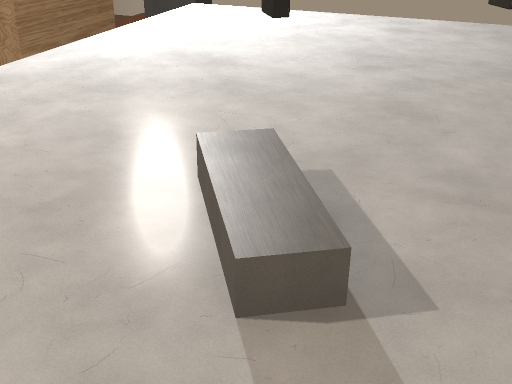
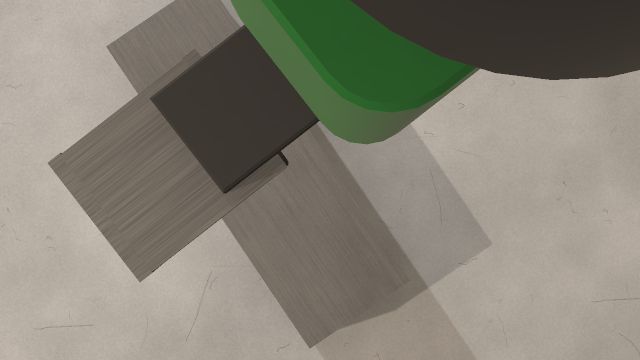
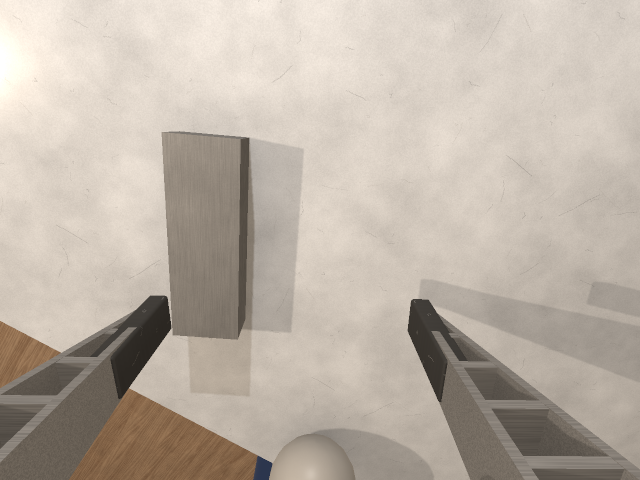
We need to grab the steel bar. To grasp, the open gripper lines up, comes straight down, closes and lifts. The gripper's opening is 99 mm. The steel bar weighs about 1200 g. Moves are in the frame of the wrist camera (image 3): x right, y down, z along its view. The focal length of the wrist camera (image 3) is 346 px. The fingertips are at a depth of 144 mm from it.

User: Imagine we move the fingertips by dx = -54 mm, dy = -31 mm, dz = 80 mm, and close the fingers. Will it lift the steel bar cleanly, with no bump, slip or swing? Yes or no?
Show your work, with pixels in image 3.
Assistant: Open fingertips: [139, 238] and [293, 240]
Their height above the table: 13 mm
Way in: clear.
The fingers overlap it by 13 mm from their tips.
Width at the pads: 44 mm
Once gripped, the pads press on it head-on.
Weight: about 1200 g
Center of mass: [209, 239], 1 mm horizontally from the middle of where it's gripped
The pads can hold that.
Answer: Yes
